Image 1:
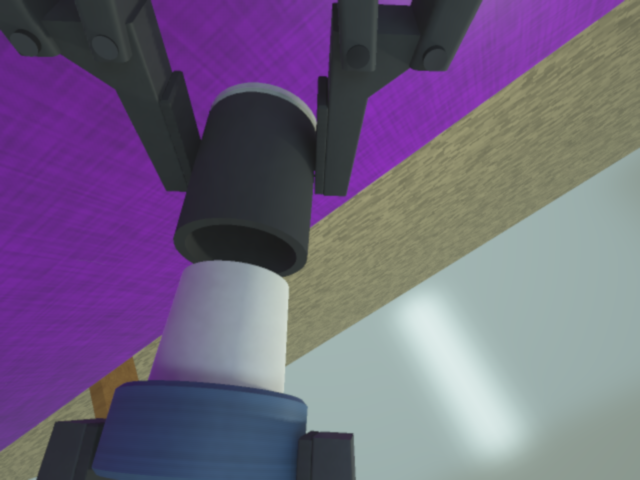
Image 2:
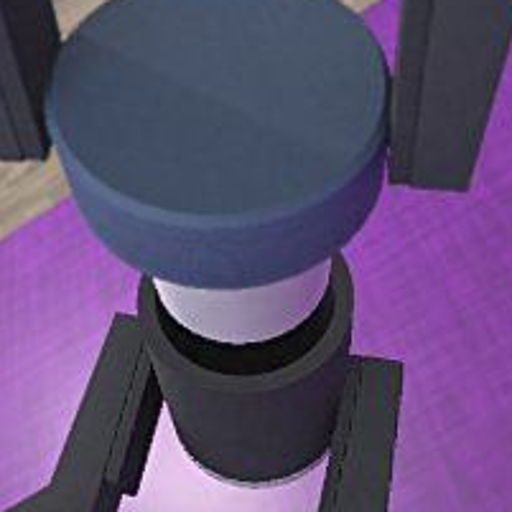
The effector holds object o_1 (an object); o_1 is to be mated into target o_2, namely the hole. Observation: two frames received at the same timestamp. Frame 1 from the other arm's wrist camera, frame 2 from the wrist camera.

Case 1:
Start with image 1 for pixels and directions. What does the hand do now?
It's lined up and straight, so push it straight in.
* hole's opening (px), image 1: [241, 253]
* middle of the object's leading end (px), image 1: [236, 283]
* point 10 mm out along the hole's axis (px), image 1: [235, 290]
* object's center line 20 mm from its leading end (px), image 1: [221, 370]
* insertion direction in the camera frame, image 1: [0.06, -0.87, 0.49]
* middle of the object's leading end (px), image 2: [243, 266]
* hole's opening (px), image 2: [246, 294]
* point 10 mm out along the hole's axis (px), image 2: [242, 260]
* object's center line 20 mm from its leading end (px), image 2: [233, 184]
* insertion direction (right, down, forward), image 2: [-0.05, 0.50, 0.86]
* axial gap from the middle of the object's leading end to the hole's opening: 8.2 mm
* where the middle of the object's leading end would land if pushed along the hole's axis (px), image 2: [246, 293]
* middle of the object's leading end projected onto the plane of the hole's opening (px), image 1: [241, 253]
